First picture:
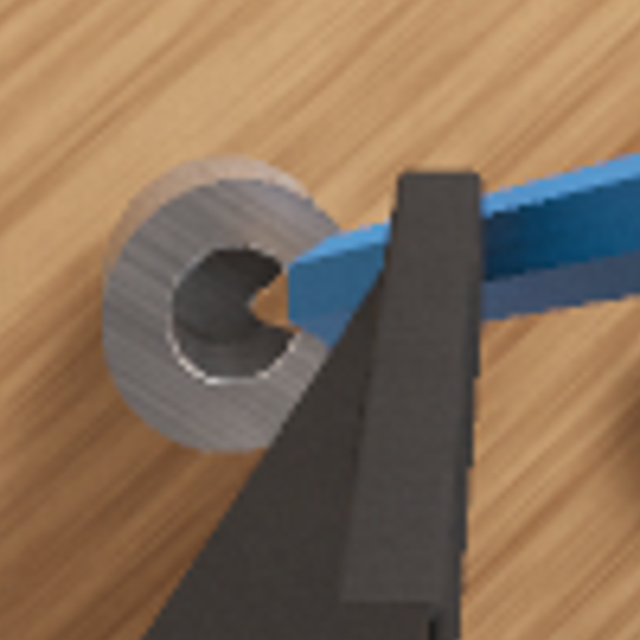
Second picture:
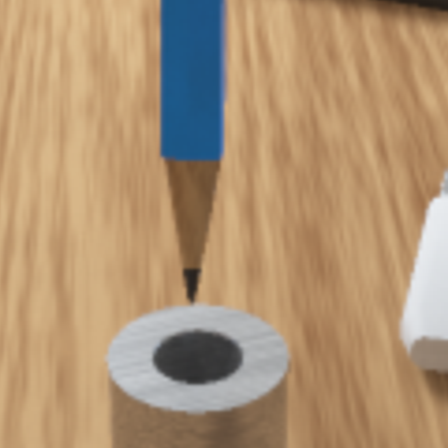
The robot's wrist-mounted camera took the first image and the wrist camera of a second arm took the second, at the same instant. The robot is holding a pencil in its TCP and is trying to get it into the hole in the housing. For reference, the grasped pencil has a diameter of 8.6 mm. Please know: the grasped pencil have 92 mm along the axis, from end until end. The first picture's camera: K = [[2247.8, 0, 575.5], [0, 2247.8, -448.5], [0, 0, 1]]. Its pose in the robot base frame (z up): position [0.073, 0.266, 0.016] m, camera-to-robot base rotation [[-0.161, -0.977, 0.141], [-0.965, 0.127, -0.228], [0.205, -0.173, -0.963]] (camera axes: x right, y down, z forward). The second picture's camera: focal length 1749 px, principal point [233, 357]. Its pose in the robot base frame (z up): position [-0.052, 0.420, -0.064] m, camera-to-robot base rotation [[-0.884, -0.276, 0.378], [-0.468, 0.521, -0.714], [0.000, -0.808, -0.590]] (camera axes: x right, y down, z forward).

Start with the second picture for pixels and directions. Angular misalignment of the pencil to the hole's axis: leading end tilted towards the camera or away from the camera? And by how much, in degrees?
Towards, 20°
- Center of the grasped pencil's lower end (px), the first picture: [247, 310]
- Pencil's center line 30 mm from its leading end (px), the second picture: [193, 69]
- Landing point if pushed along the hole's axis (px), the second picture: [192, 350]
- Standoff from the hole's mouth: 7.5 mm
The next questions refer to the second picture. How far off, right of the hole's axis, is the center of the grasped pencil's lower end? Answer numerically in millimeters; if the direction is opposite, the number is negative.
-0.7
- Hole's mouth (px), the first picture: [234, 314]
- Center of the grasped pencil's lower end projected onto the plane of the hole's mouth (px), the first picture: [242, 297]
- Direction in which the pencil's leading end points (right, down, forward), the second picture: [-0.01, 0.96, 0.27]
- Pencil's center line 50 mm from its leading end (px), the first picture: [500, 254]
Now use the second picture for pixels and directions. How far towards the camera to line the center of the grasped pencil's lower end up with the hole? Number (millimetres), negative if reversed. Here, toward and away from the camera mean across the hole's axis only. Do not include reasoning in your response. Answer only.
1.4
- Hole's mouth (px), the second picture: [197, 356]
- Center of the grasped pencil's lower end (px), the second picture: [191, 303]
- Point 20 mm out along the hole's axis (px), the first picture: [249, 351]
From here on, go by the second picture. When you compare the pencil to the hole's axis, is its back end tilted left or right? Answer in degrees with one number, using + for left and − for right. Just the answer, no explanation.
-1
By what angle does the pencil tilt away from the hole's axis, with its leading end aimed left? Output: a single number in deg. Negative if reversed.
1
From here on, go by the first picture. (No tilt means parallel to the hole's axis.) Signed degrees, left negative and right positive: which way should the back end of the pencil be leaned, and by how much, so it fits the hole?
-17°
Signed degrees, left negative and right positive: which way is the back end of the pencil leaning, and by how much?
+17°
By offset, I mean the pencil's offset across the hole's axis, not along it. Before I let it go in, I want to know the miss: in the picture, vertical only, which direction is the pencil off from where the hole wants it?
Up
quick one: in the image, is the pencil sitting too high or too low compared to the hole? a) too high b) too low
a
